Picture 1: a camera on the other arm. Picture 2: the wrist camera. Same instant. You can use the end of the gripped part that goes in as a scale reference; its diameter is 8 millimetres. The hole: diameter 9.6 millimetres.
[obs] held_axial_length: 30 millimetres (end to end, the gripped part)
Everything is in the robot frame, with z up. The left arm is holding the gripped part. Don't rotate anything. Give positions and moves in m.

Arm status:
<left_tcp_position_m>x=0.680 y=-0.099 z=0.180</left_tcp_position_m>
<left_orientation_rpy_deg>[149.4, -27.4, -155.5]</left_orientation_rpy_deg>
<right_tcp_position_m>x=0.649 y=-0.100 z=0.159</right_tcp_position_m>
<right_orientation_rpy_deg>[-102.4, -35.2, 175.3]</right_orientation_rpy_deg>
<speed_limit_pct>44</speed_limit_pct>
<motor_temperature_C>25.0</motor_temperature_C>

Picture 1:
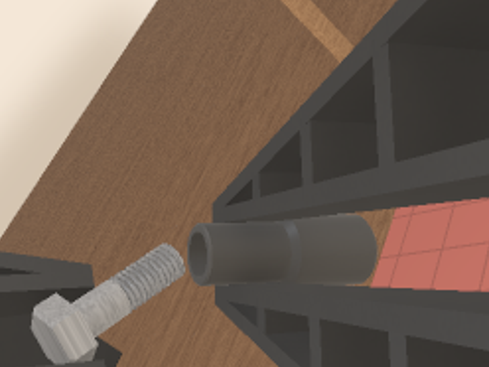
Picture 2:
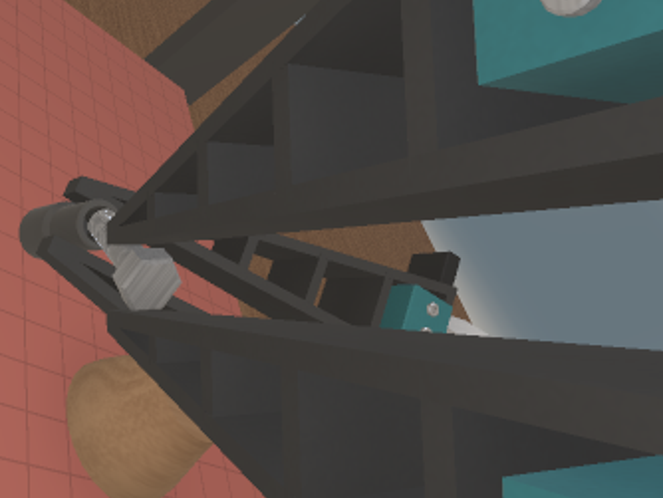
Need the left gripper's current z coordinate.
0.180 m
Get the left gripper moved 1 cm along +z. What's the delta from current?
x=0.000 y=0.000 z=0.010
